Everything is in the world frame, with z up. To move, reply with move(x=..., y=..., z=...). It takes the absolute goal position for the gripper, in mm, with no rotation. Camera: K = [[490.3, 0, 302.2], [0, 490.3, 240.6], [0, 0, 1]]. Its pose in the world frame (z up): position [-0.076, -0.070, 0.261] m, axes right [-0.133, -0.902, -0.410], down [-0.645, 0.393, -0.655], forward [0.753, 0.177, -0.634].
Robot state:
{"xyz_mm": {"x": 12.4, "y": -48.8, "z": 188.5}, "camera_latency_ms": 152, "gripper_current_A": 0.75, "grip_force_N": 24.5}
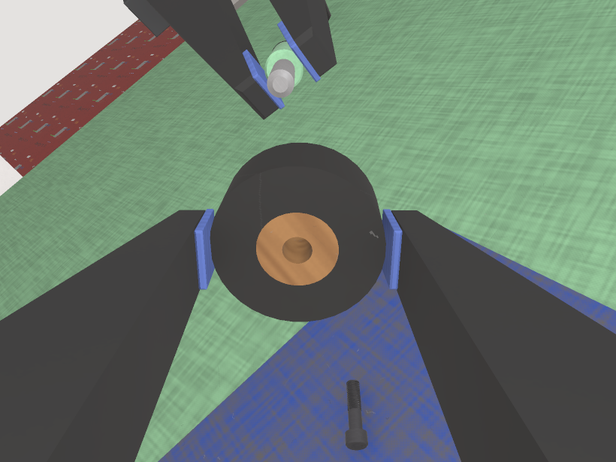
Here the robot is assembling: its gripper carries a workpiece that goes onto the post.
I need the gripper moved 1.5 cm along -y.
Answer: move(x=12.4, y=-63.8, z=188.5)
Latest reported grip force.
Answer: 24.5 N
